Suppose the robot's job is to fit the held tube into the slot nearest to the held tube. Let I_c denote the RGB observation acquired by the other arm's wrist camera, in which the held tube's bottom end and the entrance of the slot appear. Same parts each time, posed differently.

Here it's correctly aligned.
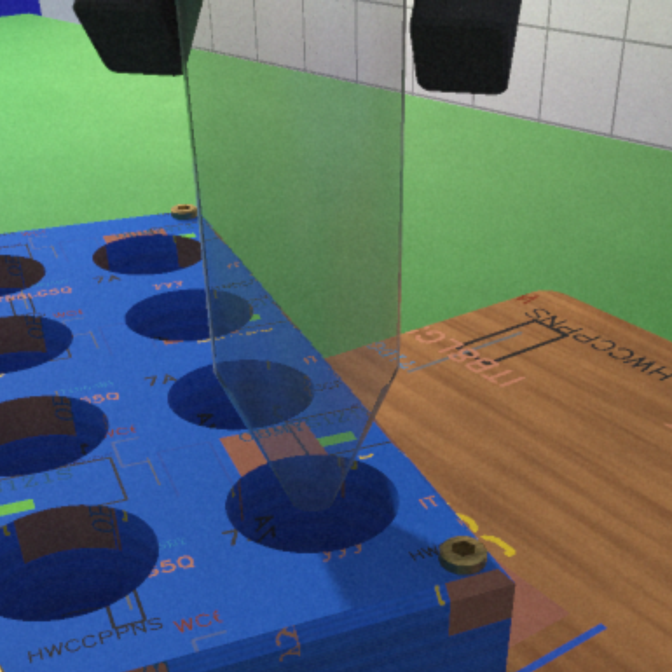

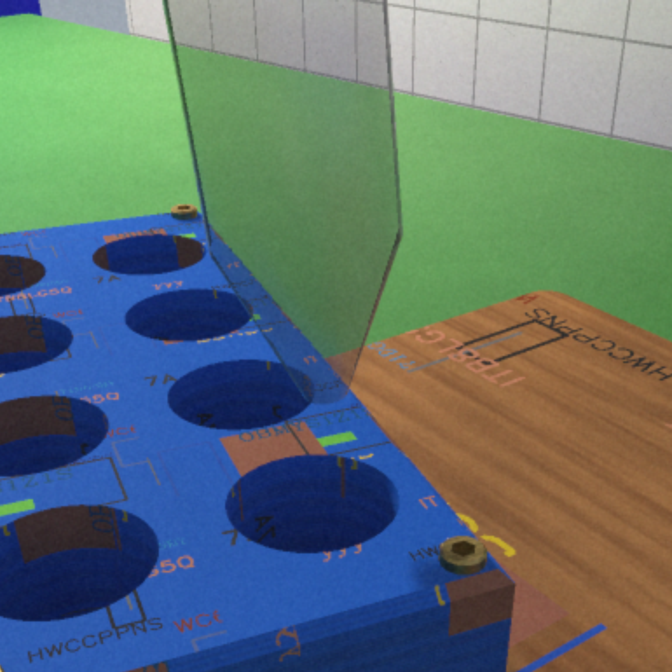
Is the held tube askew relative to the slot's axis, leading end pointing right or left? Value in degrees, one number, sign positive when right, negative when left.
5
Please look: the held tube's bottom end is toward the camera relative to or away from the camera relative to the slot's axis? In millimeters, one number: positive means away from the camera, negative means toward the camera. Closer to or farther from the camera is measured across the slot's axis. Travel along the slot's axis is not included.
3.9
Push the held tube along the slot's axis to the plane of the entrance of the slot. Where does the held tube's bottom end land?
(328, 485)
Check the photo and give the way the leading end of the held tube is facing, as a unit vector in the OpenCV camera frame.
[0.08, 0.81, 0.59]
